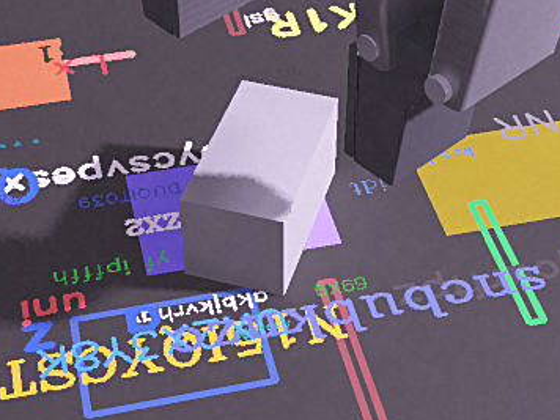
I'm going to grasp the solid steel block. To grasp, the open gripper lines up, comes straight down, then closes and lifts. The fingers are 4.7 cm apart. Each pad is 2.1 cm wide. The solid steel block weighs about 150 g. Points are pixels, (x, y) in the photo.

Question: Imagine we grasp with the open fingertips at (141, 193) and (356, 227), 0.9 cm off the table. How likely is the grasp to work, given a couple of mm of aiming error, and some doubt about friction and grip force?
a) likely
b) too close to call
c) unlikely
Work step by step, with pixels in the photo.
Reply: Way in: clear.
The fingers overlap it by 1.3 cm from their tips.
Width at the pads: 2.2 cm
Once gripped, the pads press on it head-on.
Weight: about 150 g
Center of mass: (262, 184), 0.7 cm horizontally from the middle of where it's gripped
The pads can hold that.
Answer: a
